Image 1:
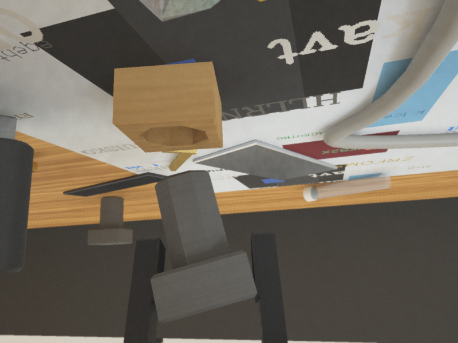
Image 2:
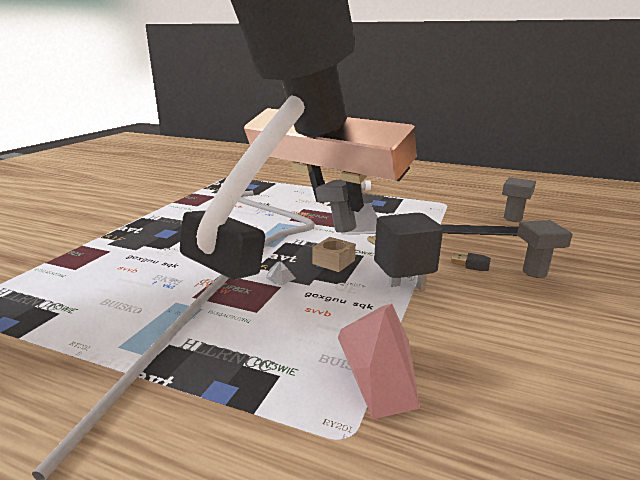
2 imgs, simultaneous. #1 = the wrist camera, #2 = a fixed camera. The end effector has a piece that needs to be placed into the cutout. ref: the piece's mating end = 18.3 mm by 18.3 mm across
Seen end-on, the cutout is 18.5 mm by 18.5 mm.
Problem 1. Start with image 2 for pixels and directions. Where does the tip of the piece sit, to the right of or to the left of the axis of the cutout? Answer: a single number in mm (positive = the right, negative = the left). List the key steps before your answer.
Tip at (345, 229), cutout at (334, 245)
Gap along the axis ≈ 9.0 mm
Pushed straight in, it lands at (345, 238)
Its miss has a component of 10.9 px to the right
Scale that way ≈ 1.16 px/mm
Offset = 10.9 / 1.16 = 9.4 mm
Final answer: 9.4
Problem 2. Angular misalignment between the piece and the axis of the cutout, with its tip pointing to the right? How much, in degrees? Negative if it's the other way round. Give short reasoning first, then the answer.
Tip at (345, 229)
30 mm back along its center line: (340, 196)
If it were straight, that would be at (346, 196)
The difference has a component of 6.8 px to the left
At about 1.18 px/mm, that's 6.8 / 1.18 = 5.8 mm
Its back end leans asin(5.8 / 30) = 11° that way, so its tip points to the right
Final answer: 11
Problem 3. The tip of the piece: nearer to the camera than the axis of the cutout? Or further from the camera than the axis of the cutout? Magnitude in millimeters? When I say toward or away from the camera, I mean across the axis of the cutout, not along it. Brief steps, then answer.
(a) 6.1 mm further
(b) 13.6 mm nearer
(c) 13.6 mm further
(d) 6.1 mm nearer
Image 2: tip at (345, 229), cutout at (334, 245)
Image 1: tip at (182, 178), cutout at (174, 137)
Let g be the gap along the axis, d the offset away from image 2's camera, and s the offset to the right in image 2
s ≈ 9.4 mm
In image 2 it looks 13.8 mm out along the axis: 0.91 g + 0.41 d - 0.01 s = 13.8
In image 1 it looks 2.6 mm across the axis (right is positive): 0.69 d - 0.72 s = 2.6
Solving: g = 9.2 mm, d = 13.6 mm
Final answer: c
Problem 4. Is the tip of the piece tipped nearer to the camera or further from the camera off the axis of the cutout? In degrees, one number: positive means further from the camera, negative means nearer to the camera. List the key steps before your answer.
If it were straight, the piece would be seen about 68° from end-on
It's seen about 74° from end-on
Its back end leans 74 - 68 = 6° further from the camera, so its tip points nearer to the camera
Final answer: -6
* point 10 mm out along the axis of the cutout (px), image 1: (175, 170)
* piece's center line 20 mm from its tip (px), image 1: (196, 236)
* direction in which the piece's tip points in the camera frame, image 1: [-0.26, -0.94, 0.24]
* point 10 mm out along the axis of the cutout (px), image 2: (334, 234)
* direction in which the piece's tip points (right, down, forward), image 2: [0.18, 0.94, 0.30]
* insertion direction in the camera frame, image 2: [0.00, 0.91, 0.41]
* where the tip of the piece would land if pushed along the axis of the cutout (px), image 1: (182, 153)
